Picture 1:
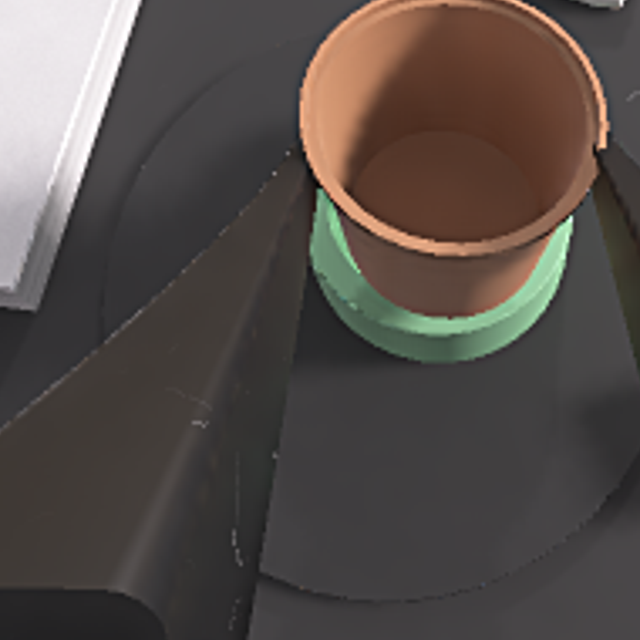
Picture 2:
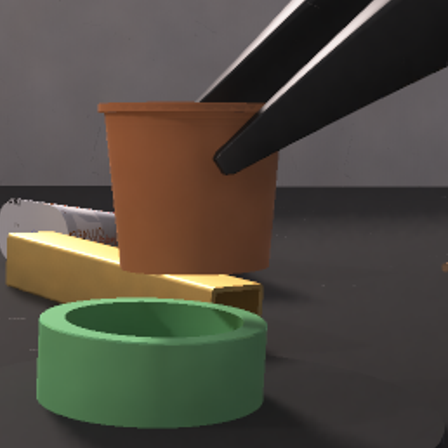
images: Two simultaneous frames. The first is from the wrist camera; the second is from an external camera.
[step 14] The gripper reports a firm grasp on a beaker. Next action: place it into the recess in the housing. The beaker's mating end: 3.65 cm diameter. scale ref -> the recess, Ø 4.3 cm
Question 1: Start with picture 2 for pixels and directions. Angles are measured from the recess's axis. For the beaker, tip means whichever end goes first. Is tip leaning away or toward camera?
toward
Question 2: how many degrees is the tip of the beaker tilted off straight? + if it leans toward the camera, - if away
+2°
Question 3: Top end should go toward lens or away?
toward
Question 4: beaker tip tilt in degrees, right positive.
3
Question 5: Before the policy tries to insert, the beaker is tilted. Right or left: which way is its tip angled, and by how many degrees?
Right, 3 degrees
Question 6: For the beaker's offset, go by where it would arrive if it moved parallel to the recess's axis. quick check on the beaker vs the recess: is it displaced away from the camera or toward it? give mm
away from the camera, 5.2 mm
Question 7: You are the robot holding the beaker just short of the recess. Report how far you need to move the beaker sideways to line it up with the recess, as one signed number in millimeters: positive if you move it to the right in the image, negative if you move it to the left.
-9.0 mm
